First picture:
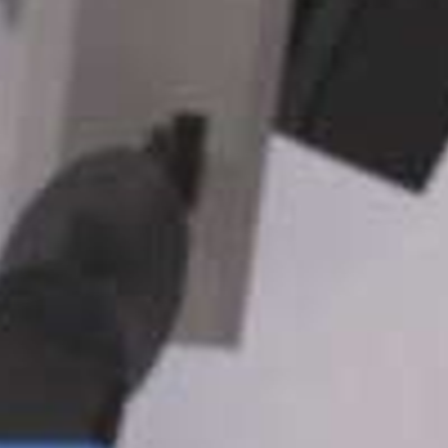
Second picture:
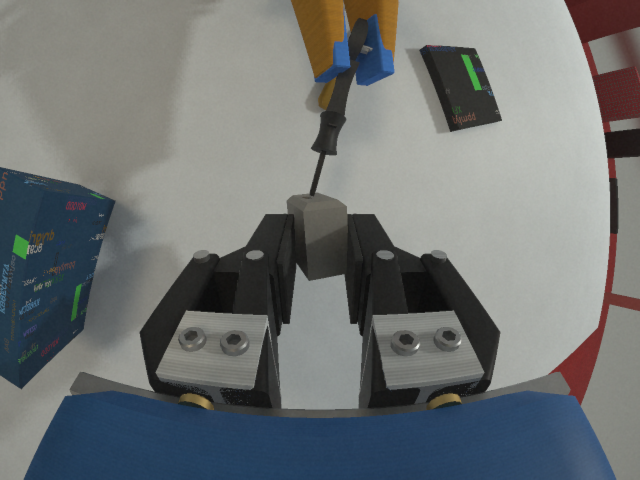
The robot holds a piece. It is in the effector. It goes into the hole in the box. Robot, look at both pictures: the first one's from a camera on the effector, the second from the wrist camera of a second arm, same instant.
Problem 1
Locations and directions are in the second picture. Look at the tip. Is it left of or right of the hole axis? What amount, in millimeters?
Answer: 2 mm right
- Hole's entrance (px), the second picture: (306, 197)
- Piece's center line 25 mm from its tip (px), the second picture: (329, 131)
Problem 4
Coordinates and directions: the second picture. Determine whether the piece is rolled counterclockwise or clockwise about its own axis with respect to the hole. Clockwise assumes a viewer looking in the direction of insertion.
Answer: Clockwise
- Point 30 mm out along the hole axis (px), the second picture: (301, 116)
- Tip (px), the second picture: (311, 195)
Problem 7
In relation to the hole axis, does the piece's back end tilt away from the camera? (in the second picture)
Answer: Yes
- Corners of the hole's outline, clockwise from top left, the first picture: (174, 112), (210, 115), (196, 217), (160, 214)
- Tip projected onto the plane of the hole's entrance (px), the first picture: (154, 161)
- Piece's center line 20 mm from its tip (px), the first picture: (69, 322)
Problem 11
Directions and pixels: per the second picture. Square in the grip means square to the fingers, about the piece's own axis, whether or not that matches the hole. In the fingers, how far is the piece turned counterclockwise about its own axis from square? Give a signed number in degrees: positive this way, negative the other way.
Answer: -18.6
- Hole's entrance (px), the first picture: (185, 165)
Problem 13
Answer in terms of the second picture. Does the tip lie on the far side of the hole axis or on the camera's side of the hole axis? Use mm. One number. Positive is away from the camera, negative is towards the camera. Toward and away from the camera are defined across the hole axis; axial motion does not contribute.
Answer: 0
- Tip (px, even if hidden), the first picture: (156, 166)
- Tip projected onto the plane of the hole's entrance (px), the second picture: (311, 197)
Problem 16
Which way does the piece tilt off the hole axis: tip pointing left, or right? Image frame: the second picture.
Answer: Left
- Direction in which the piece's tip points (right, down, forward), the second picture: [-0.26, 0.95, 0.18]
